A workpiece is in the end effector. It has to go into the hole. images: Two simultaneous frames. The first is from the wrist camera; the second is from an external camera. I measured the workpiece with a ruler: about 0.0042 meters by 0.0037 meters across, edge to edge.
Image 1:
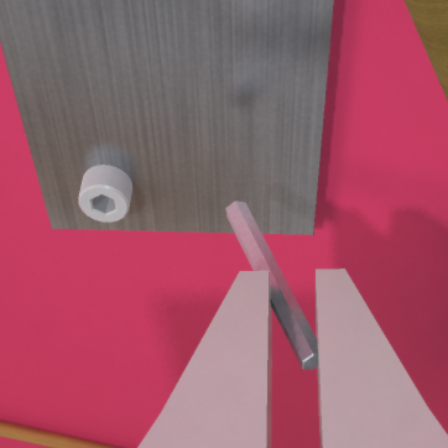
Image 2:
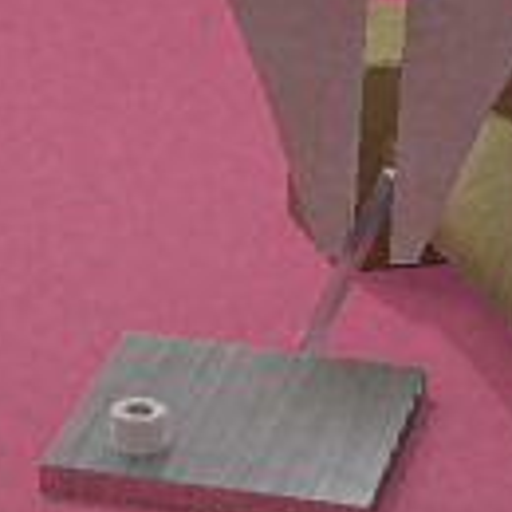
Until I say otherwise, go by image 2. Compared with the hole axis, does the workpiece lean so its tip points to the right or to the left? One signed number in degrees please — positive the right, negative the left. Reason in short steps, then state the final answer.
Tip at [305, 350]
30 mm back along its center line: [379, 203]
If it were straight, that would be at [314, 182]
The difference has a component of 65.6 px to the right
At about 6.16 px/mm, that's 65.6 / 6.16 = 10.6 mm
Its tail end leans asin(10.6 / 30) = 21° that way, so its tip points to the left
So: -21

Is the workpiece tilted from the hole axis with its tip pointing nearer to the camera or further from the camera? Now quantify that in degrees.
further, 5°

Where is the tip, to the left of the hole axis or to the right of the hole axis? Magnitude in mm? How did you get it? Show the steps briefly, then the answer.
Tip at [305, 350], hole at [139, 409]
Gap along the axis ≈ 10.1 mm
Pushed straight in, it lands at [302, 406]
Its miss has a component of 163.2 px to the right
Scale that way ≈ 5.98 px/mm
Offset = 163.2 / 5.98 = 27.3 mm
So: right, 27.3 mm

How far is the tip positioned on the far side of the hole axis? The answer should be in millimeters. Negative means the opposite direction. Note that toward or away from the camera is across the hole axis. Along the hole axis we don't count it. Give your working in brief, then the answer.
Image 2: tip at [305, 350], hole at [139, 409]
Image 1: tip at [235, 208], hole at [103, 205]
Let g be the gap along the axis, d the offset away from image 2's camera, and s the offset to the right in image 2
s ≈ 27.3 mm
In image 2 it looks 10.5 mm out along the axis: 0.91 g + 0.42 d - 0.01 s = 10.5
In image 1 it looks -4.7 mm out along the axis: 0.69 g - 0.64 d - 0.34 s = -4.7
Solving: g = 10.1 mm, d = 3.7 mm
So: 3.7
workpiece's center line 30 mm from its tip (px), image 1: [299, 334]
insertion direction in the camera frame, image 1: [-0.01, -0.80, 0.60]
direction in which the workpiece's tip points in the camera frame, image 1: [-0.37, -0.76, 0.53]
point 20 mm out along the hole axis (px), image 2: [142, 299]
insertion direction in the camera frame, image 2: [-0.02, 0.91, 0.42]
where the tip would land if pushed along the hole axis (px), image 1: [237, 170]

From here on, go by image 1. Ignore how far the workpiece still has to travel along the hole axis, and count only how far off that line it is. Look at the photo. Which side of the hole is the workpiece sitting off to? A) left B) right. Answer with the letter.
B

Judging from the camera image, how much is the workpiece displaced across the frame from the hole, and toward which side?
23.9 mm toward the right
